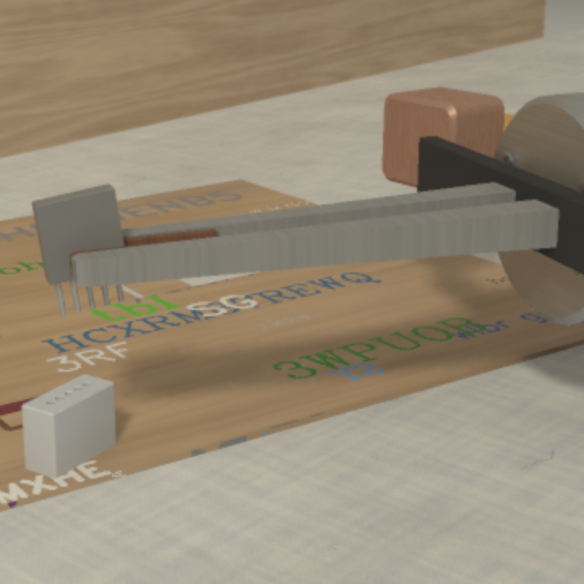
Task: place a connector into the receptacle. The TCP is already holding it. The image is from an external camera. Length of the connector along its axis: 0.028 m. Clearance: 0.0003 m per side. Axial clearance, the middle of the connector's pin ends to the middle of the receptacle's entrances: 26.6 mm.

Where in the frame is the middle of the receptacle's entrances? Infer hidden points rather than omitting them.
[68, 393]
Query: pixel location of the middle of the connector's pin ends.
[92, 308]
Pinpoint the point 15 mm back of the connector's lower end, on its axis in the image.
[82, 247]
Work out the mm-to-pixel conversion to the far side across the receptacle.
1.6
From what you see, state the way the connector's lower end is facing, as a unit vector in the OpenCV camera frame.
[0.16, 0.93, 0.33]
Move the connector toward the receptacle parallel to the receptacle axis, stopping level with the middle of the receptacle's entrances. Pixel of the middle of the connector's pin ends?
[96, 413]
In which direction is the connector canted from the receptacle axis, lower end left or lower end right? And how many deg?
7 degrees right
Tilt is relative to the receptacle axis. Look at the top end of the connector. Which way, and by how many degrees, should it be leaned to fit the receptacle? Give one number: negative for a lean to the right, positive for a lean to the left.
-7°
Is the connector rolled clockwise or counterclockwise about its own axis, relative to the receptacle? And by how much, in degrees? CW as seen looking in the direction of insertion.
37 degrees clockwise
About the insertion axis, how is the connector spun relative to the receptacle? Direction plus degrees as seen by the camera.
CW 37°
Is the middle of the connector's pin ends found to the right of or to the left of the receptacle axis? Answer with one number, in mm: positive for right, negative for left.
6.5
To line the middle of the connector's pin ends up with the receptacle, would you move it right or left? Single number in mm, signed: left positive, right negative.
6.5
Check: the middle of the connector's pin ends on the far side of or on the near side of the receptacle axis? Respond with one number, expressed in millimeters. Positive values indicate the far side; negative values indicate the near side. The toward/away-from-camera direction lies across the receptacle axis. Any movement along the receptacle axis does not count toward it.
-13.3
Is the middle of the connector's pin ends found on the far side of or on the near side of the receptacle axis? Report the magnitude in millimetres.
13.3 mm to the near side
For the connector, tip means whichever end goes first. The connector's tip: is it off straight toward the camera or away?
Away, by 3°.
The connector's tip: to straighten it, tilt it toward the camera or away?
Toward, by 3°.
